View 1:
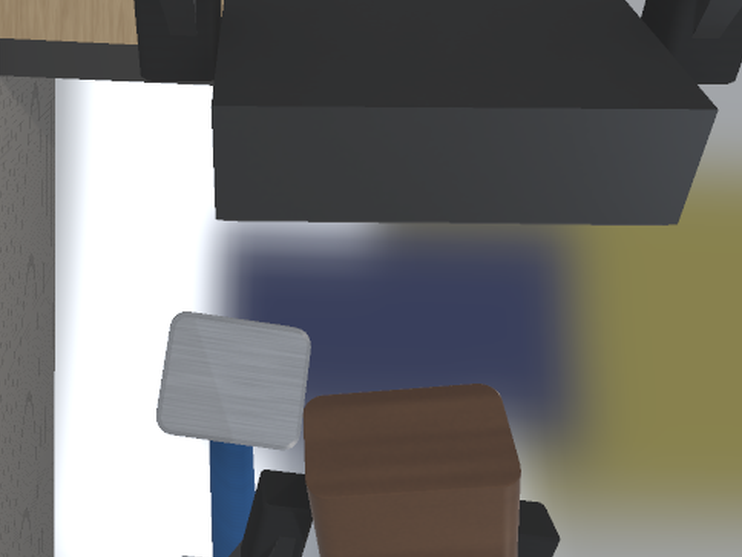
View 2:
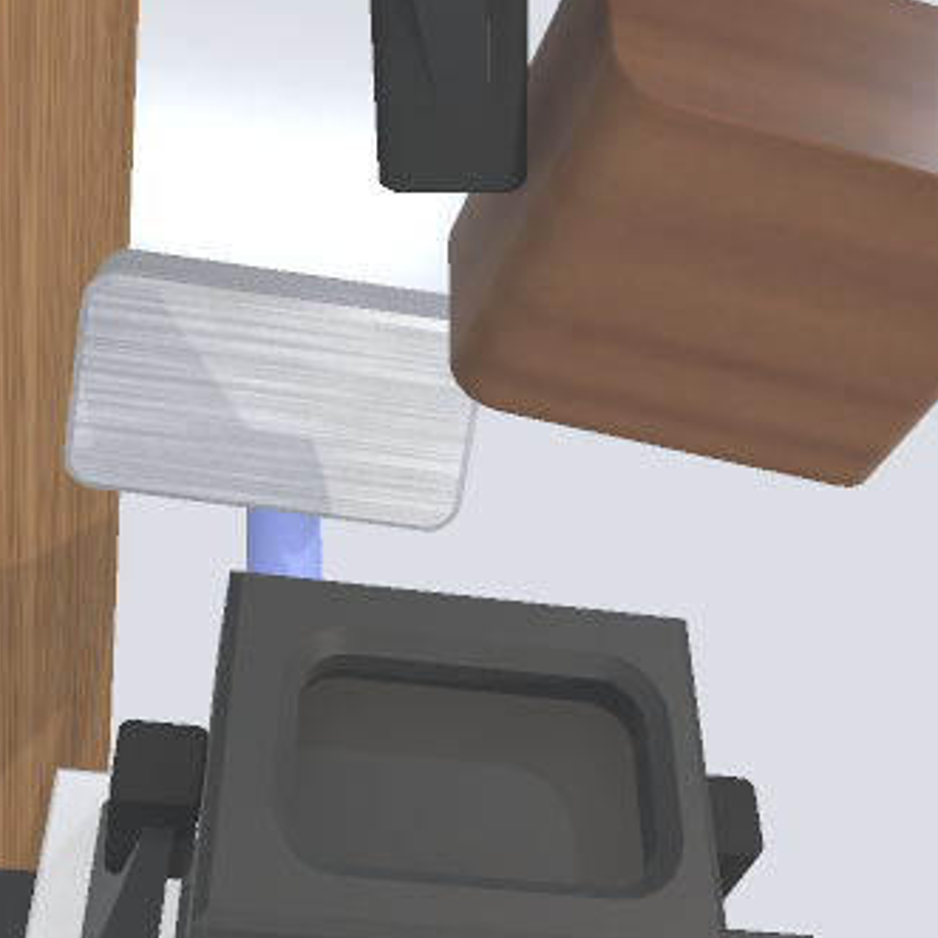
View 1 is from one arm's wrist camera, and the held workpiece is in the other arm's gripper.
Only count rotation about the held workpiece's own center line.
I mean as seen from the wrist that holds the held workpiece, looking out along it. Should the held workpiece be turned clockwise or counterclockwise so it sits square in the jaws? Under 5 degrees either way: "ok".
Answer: ok

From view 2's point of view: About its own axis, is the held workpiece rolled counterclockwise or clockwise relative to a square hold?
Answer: counterclockwise

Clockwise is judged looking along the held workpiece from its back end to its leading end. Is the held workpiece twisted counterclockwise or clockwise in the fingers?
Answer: counterclockwise
